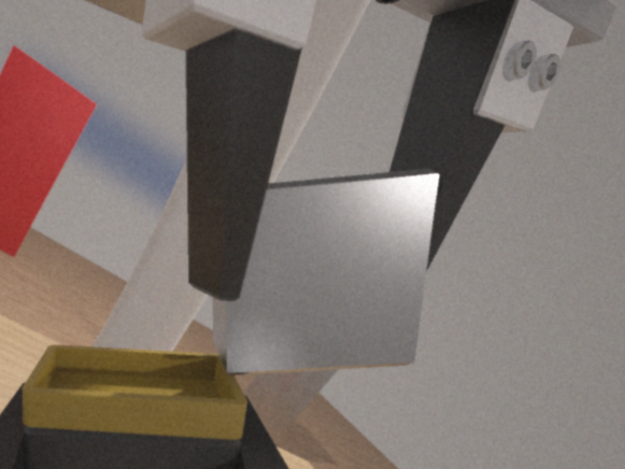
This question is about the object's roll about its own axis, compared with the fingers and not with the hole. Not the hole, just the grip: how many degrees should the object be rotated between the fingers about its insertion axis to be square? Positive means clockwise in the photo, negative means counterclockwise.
-27°

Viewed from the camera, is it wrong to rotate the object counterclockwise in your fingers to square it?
No

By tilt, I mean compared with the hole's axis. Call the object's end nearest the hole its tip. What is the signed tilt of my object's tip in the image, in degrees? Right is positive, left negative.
7°

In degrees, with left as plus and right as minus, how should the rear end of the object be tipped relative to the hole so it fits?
-7°

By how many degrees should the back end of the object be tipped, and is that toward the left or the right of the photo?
7°, toward the right.

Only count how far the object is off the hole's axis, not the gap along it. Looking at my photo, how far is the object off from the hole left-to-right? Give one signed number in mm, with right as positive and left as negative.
+31.5 mm

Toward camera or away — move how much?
11.3 mm toward the camera.
